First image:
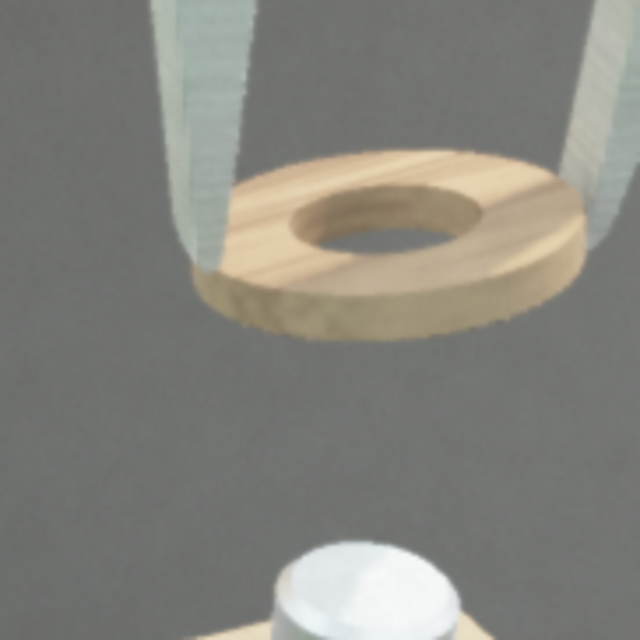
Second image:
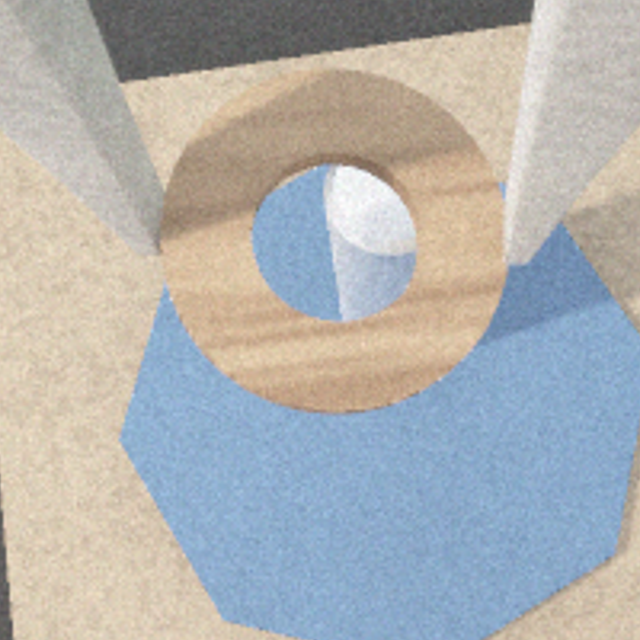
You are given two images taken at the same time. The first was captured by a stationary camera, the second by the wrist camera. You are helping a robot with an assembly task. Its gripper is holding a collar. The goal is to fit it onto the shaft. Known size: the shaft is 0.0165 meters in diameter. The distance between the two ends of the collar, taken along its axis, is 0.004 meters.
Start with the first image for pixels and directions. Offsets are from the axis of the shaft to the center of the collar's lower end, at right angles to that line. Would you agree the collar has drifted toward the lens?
No
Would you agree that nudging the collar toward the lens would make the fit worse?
No
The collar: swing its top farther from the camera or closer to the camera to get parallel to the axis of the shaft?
closer
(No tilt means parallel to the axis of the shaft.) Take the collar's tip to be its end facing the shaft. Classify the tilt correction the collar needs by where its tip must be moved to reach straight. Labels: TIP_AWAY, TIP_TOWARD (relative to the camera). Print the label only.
TIP_AWAY
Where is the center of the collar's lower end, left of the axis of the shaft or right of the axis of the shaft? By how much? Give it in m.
left, 0.0023 m
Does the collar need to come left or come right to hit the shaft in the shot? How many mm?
Right, 2.3 mm
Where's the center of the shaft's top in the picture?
[369, 584]
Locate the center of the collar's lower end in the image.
[387, 264]
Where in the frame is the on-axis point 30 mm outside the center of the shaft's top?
[414, 273]
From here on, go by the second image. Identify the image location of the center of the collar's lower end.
[334, 246]
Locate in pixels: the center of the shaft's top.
[390, 187]
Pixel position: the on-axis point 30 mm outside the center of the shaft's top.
[387, 72]
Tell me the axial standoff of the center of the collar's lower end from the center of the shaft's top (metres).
0.0229 m
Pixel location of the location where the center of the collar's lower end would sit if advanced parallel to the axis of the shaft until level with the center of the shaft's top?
[344, 311]
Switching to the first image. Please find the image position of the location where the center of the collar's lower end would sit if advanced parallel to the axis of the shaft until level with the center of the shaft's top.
[357, 489]
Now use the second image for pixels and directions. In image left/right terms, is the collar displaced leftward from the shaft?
Yes
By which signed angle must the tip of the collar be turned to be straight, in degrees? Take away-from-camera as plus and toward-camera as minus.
-8°
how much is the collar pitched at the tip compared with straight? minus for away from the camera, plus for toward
-8°
